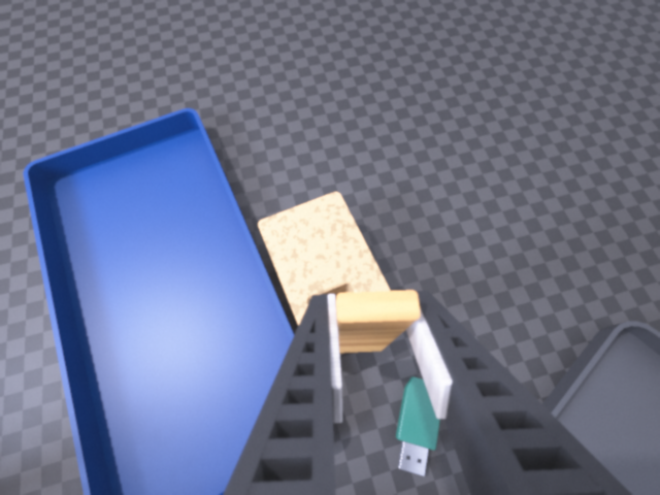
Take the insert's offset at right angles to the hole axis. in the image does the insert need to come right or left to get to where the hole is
left

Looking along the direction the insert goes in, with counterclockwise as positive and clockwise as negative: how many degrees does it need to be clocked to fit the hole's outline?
22°

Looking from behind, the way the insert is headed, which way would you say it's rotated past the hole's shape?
Clockwise.

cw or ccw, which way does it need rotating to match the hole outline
ccw

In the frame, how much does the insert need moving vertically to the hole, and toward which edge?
22 mm, toward the top edge
